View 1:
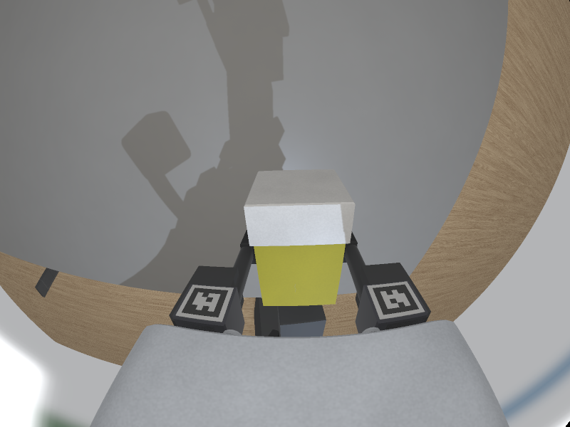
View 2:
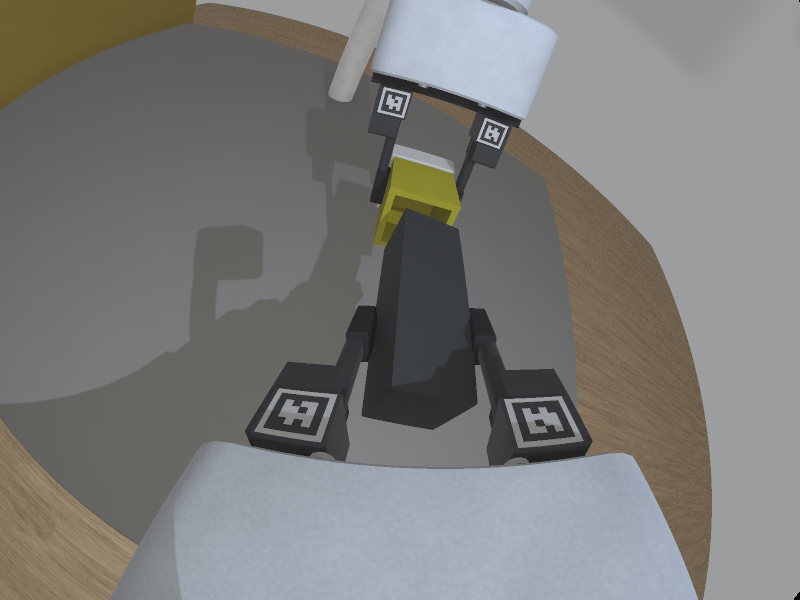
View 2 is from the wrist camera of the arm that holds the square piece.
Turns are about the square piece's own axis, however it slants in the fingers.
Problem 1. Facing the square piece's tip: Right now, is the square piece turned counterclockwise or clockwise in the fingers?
Counterclockwise
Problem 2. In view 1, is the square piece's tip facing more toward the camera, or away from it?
Toward
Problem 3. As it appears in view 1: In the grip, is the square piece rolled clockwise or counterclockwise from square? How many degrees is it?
Counterclockwise, 25 degrees
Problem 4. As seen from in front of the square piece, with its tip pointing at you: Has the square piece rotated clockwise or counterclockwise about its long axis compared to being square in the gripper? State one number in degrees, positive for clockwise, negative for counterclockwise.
-25
